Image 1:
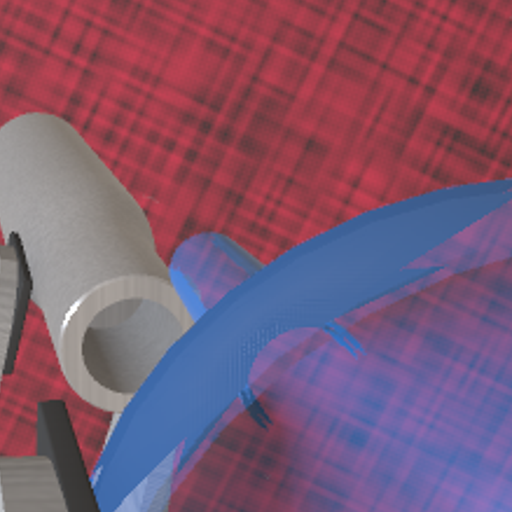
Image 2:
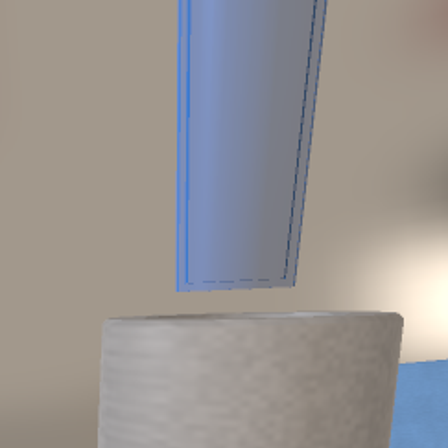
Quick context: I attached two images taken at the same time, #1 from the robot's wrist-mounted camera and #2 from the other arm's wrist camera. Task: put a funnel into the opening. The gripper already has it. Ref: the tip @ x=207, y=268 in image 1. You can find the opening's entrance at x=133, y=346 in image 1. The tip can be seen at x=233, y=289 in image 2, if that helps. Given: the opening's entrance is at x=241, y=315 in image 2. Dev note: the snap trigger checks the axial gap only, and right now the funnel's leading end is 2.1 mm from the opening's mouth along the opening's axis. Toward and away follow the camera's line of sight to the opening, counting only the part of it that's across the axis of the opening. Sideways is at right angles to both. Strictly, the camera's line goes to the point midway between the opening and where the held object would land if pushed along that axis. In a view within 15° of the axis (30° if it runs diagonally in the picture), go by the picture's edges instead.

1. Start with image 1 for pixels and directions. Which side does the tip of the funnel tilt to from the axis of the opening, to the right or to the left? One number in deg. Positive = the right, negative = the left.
+1

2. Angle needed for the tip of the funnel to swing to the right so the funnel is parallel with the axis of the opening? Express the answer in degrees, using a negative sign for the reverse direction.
-1

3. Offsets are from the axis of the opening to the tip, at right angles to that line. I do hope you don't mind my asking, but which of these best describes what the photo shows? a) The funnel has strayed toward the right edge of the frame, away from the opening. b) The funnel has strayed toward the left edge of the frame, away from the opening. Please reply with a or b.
a

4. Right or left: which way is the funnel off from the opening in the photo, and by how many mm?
Right, 9.0 mm

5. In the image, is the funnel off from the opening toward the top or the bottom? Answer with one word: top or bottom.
top

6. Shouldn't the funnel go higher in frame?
No

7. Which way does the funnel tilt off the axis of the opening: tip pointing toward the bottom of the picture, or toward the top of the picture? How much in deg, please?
0°
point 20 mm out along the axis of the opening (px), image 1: x=166, y=409
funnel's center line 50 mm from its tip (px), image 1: x=357, y=441
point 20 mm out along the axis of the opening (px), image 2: x=261, y=47
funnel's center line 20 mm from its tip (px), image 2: x=246, y=68
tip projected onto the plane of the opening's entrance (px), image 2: x=231, y=311
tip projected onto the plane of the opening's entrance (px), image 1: x=203, y=264

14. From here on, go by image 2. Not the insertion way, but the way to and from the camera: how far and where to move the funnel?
15.1 mm closer to the camera

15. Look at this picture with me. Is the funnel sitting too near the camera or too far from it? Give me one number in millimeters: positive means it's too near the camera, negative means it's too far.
-15.1 mm
